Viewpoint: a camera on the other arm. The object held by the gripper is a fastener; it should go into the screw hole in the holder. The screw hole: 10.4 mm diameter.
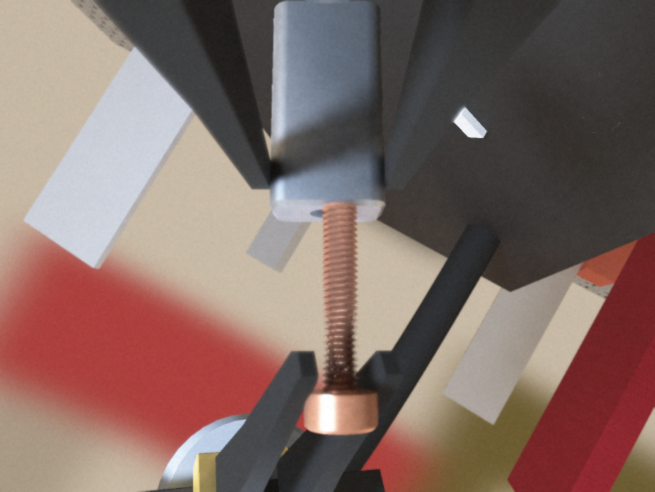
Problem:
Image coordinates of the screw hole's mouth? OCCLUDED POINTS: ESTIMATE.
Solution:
(327, 213)
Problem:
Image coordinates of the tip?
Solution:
(339, 206)
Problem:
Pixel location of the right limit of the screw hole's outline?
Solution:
(344, 213)
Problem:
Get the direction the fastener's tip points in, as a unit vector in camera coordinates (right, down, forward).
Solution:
[0.00, -0.98, 0.20]
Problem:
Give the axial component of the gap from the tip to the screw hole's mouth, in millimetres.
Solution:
0.7 mm
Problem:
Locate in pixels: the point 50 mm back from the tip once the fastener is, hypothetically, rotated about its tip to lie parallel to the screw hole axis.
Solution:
(340, 391)
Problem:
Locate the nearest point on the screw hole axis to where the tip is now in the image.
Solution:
(327, 216)
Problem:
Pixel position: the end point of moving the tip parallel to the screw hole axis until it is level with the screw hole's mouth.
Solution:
(339, 204)
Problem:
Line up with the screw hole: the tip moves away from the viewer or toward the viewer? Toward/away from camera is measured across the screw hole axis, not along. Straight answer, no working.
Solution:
away
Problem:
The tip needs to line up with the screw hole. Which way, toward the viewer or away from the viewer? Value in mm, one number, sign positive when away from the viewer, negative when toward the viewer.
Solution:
+10.2
